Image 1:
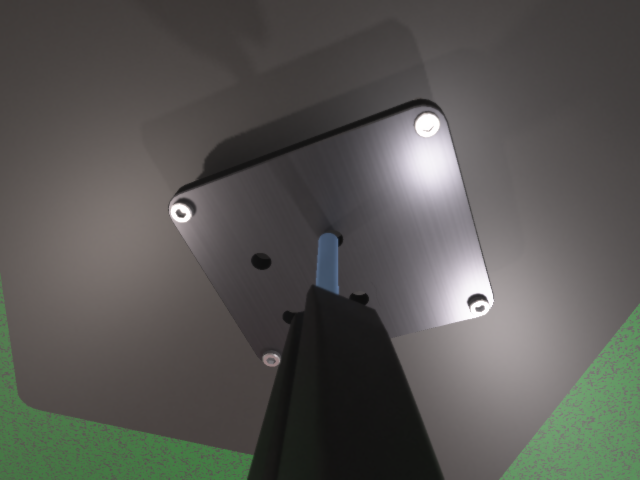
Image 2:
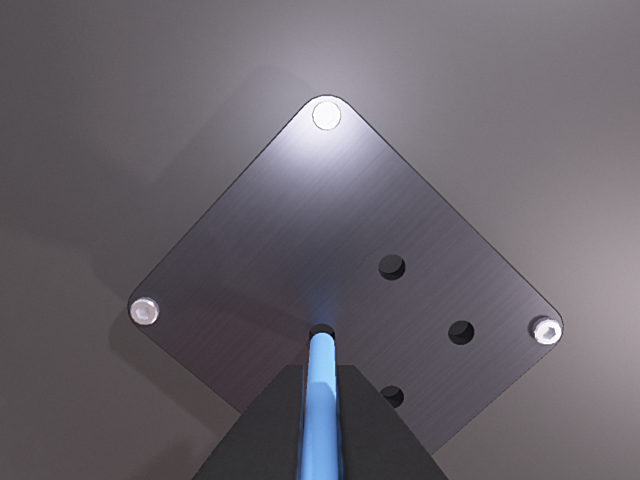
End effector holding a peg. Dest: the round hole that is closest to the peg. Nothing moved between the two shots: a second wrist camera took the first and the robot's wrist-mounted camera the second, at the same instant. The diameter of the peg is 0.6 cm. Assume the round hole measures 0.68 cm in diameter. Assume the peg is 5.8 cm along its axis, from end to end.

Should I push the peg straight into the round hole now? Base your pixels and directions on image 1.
No. Shift the peg 1.2 mm right. Then guide it straight in.

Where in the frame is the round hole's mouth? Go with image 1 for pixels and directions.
(332, 239)

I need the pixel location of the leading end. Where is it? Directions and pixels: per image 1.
(328, 241)

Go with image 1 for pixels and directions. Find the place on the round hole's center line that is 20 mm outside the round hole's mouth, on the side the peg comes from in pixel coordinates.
(329, 276)

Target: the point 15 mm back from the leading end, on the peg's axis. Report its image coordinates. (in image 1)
(327, 268)

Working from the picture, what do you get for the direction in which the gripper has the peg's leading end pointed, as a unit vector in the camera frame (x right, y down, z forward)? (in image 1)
[0.03, -0.52, 0.86]

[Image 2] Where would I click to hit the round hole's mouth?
(321, 336)

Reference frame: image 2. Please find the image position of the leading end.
(322, 344)

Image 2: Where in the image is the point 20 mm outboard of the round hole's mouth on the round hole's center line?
(322, 373)

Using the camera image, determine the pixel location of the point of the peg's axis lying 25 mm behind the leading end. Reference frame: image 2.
(321, 391)

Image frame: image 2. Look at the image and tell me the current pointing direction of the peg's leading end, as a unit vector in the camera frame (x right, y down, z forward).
[0.01, -0.21, 0.98]

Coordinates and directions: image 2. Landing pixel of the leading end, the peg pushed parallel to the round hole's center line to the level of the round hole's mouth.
(322, 340)

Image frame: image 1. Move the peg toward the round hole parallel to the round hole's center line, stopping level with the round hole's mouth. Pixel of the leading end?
(328, 237)

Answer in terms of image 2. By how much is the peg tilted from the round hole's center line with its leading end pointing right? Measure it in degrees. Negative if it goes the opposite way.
1

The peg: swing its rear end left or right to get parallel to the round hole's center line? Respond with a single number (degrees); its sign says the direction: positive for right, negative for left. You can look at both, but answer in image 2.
1
